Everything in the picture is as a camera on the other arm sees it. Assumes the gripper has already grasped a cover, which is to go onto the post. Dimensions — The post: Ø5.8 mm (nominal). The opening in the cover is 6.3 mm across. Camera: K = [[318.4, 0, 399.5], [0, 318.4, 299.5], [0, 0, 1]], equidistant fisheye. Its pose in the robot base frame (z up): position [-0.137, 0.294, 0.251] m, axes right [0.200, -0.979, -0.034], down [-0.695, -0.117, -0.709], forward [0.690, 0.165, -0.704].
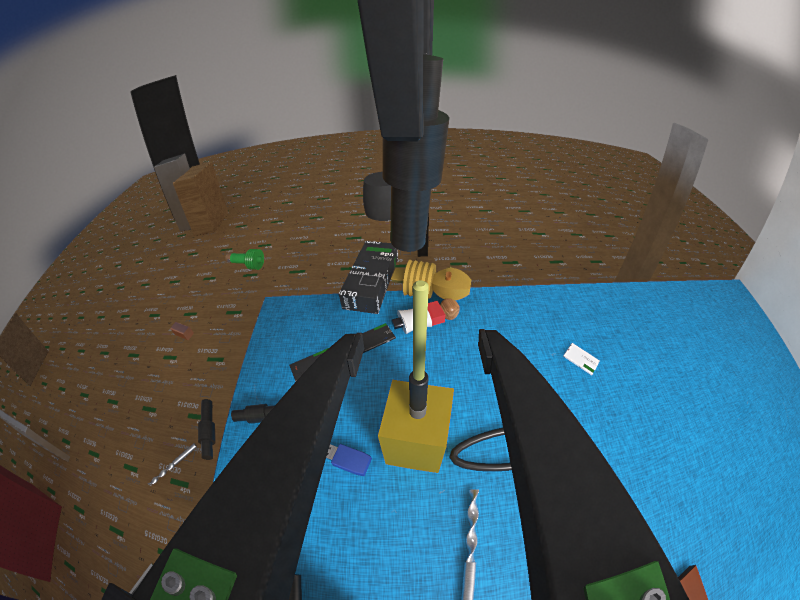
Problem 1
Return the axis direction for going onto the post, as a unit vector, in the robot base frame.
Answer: [0.00, 0.00, -1.00]
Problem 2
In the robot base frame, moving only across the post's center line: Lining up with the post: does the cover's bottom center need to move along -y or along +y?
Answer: -y
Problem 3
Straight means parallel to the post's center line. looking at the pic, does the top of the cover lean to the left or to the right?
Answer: right
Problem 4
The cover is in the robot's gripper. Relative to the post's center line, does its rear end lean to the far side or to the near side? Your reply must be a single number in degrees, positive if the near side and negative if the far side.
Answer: 7
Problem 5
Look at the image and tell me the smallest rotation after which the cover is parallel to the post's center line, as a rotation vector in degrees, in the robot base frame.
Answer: [-5, 6, 0]
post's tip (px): (420, 283)
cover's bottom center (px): (407, 240)
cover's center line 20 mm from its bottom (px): (411, 188)
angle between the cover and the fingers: 8°
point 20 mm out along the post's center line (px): (421, 237)
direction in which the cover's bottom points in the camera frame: [-0.03, 0.62, 0.78]
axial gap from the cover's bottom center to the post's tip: 19 mm
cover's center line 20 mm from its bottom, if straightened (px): (406, 185)
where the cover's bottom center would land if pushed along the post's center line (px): (408, 282)
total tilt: 8°
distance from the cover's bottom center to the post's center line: 4 mm
